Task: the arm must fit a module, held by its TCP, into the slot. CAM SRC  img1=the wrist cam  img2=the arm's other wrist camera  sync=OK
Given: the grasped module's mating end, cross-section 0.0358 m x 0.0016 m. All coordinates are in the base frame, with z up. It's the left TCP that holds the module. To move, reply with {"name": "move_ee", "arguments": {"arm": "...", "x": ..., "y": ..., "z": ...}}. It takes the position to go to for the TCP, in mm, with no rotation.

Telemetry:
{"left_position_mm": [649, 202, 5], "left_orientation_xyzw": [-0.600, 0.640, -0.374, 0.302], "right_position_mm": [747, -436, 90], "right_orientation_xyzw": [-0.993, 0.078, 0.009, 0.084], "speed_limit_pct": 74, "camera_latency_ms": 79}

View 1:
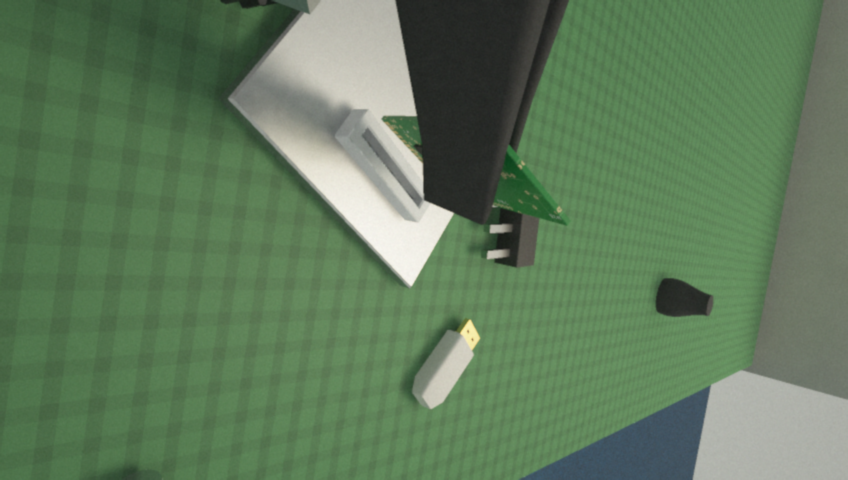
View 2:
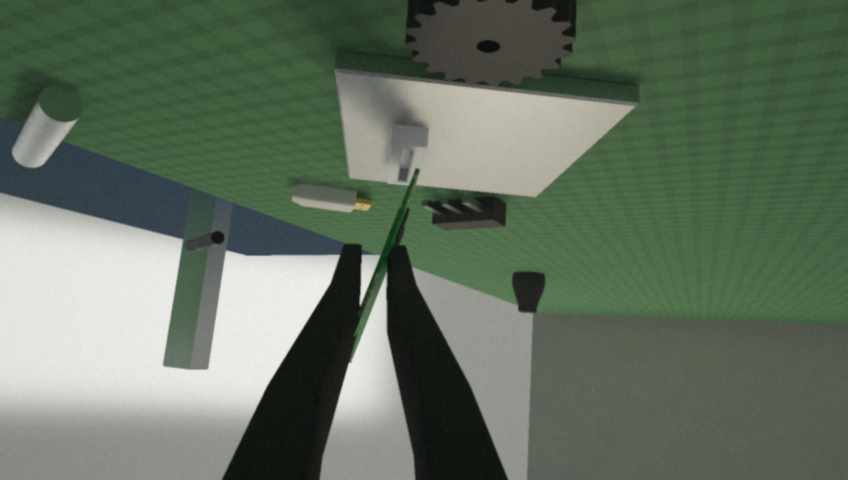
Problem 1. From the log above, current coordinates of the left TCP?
[649, 202, 5]
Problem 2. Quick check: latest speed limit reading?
74%
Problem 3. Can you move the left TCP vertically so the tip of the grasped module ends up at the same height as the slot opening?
{"name": "move_ee", "arguments": {"arm": "left", "x": 649, "y": 202, "z": -7}}
